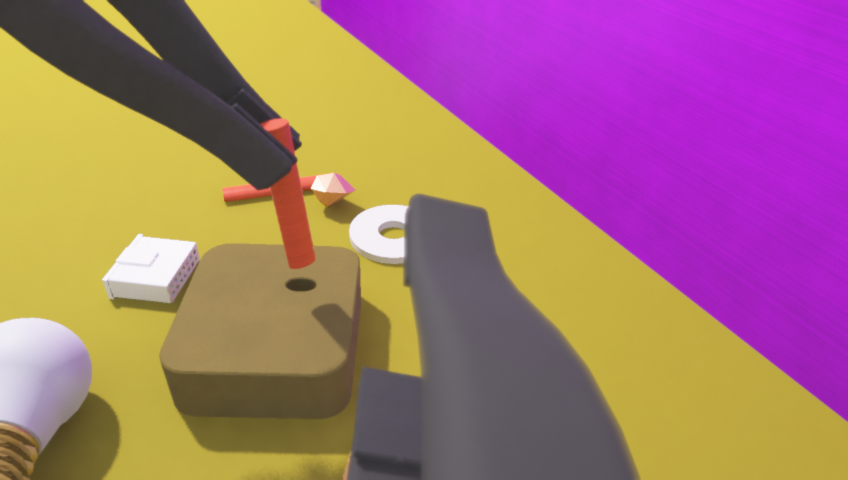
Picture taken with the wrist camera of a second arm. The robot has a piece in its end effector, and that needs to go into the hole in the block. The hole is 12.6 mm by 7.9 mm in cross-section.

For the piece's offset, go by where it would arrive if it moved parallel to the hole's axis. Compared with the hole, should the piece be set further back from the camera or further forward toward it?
Further back

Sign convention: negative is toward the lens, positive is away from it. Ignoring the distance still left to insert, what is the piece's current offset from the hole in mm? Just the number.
-5.7

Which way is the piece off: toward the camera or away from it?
Toward the camera, 5.7 mm.

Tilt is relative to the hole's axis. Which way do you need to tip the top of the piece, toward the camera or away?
away

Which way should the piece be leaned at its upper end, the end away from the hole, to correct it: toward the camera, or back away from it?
Back away from it

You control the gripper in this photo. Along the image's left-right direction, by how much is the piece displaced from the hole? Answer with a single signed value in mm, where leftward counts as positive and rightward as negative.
-1.4 mm

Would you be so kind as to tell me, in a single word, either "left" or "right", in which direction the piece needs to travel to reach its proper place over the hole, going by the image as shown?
left

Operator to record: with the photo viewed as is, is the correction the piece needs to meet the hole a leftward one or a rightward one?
Leftward

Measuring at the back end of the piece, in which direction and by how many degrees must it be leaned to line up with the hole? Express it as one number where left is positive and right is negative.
-5°

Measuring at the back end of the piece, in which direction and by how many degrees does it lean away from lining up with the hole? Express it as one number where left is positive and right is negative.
+5°

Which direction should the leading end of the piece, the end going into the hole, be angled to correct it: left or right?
left

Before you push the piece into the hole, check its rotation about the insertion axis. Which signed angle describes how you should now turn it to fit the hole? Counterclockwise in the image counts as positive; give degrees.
-30°

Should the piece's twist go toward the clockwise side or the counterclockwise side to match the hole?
clockwise

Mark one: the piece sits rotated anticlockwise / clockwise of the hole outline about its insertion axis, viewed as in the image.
anticlockwise

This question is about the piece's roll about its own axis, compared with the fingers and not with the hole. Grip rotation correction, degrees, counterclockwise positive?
-30°
